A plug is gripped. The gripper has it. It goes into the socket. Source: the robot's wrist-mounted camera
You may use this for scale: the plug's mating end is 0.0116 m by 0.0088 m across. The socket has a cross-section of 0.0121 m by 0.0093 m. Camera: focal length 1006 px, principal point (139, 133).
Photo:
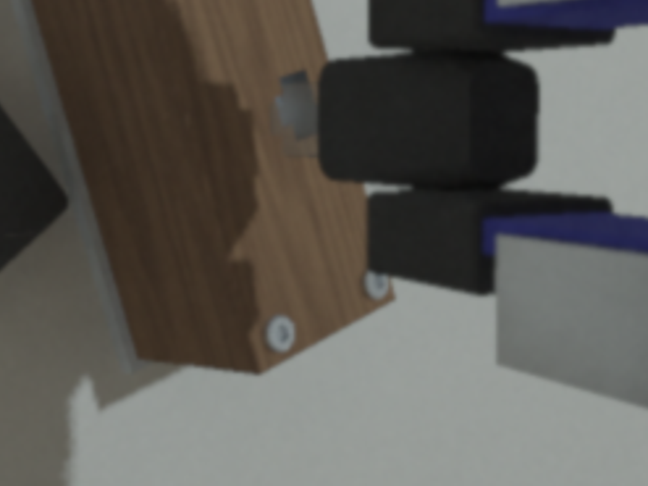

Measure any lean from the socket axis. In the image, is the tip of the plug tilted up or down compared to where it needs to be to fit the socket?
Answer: up

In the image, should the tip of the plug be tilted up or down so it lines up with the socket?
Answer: down

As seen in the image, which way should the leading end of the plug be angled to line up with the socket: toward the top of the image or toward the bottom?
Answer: bottom

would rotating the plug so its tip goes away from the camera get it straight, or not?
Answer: no

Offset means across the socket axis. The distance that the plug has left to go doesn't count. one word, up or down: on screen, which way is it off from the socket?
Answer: down

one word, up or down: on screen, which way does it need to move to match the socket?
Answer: up

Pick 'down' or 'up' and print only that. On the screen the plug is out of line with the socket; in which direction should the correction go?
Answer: up

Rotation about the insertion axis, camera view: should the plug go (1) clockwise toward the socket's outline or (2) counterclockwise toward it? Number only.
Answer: 2

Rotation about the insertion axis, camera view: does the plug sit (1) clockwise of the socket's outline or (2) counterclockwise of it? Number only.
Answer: 1

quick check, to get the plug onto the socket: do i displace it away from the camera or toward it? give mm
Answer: away from the camera, 13.0 mm
